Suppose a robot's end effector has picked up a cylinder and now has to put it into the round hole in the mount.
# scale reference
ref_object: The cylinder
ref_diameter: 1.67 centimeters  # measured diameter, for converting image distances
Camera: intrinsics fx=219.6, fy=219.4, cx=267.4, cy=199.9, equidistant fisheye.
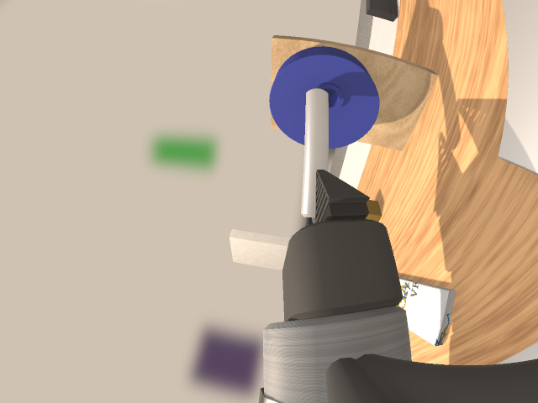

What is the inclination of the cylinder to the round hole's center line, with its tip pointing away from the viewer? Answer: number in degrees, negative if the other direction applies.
-33
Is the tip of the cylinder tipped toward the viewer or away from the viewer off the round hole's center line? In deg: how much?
Toward, 33°
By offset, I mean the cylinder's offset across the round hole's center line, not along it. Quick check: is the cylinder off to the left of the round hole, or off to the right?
It's off to the left.
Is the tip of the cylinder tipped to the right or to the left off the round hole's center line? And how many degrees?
Right, 2°
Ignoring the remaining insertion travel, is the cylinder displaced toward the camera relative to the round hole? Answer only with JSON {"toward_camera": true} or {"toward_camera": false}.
{"toward_camera": true}
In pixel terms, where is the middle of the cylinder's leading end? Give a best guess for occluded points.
(317,92)
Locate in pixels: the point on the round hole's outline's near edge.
(327,88)
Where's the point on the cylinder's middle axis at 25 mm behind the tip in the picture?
(317,122)
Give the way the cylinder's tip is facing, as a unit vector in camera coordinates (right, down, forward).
[0.07, -1.00, 0.03]
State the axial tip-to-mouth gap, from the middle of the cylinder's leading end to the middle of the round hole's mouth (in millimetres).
4 mm
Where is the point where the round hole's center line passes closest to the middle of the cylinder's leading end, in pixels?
(328,100)
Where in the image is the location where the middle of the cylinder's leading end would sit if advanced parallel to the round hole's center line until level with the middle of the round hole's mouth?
(317,90)
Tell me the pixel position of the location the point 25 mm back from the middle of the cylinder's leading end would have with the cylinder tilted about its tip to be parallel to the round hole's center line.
(317,108)
